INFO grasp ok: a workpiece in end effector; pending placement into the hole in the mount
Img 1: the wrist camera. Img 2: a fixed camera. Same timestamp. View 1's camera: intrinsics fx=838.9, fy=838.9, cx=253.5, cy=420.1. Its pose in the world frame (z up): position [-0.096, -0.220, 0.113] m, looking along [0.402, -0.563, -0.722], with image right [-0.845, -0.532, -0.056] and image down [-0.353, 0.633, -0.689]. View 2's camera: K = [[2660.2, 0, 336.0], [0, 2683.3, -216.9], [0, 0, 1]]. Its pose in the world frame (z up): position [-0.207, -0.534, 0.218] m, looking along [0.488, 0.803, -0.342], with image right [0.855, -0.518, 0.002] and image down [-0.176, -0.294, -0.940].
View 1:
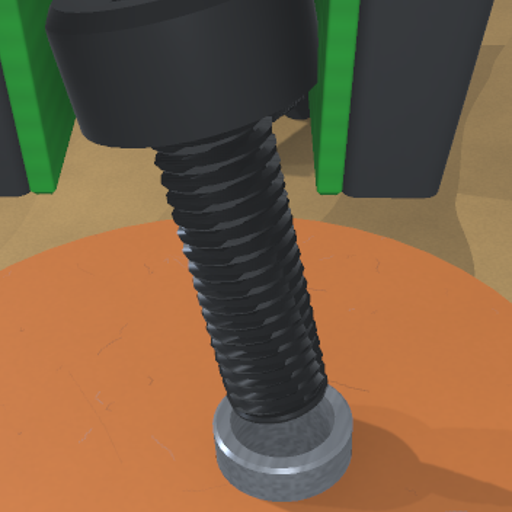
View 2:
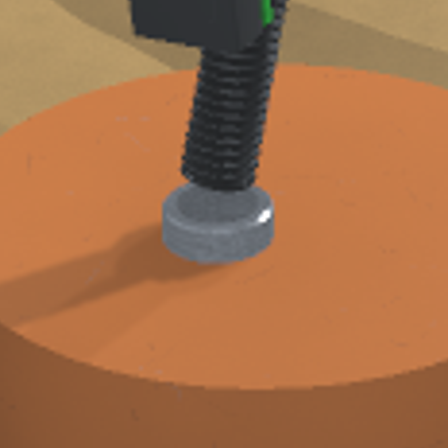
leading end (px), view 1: (278, 393)
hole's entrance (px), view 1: (282, 417)
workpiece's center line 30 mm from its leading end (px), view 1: (199, 86)
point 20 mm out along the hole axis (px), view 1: (274, 252)
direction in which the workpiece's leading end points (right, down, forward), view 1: [0.22, 0.75, 0.62]
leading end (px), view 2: (217, 176)
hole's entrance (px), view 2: (217, 202)
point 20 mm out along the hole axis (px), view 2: (215, 59)
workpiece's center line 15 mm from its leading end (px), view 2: (236, 66)
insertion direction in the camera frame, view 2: [0.00, 0.94, 0.34]
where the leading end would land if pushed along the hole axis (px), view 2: (217, 201)
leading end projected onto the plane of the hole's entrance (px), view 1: (280, 418)
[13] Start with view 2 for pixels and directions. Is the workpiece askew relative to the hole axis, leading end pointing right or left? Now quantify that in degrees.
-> left, 10°
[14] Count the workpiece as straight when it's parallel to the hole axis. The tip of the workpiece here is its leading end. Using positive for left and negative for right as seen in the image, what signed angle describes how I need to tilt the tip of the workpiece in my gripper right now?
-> -10°
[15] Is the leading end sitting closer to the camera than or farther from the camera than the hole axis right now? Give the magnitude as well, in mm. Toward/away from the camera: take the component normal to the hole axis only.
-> 0 mm
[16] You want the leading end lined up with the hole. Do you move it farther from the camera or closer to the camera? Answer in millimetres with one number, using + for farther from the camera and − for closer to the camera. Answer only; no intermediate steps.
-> 0
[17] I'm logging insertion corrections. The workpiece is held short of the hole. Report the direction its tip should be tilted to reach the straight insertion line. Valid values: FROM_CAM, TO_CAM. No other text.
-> FROM_CAM
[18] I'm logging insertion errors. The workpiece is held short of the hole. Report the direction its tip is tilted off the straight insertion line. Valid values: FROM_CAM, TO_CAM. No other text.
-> TO_CAM
